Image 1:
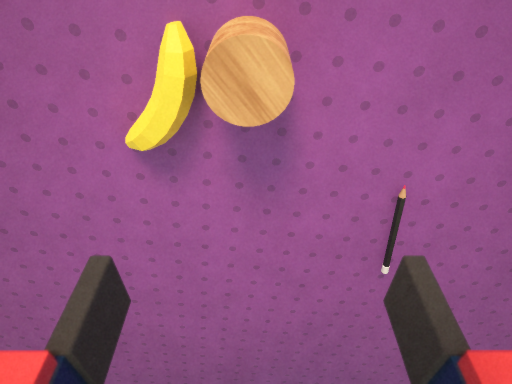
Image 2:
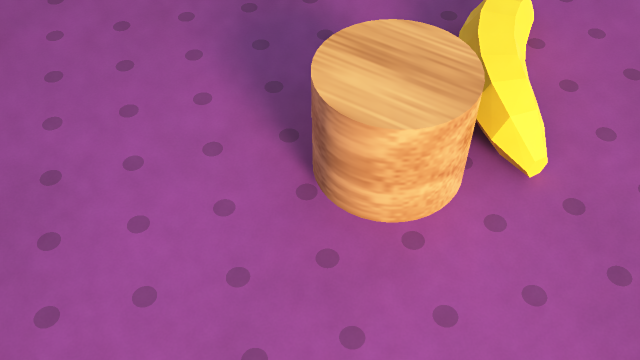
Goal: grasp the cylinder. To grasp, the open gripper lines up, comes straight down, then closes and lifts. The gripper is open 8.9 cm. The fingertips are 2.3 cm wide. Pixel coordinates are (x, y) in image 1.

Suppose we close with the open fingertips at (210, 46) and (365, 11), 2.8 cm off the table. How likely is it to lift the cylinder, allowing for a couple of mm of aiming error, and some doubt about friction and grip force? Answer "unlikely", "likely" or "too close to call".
unlikely
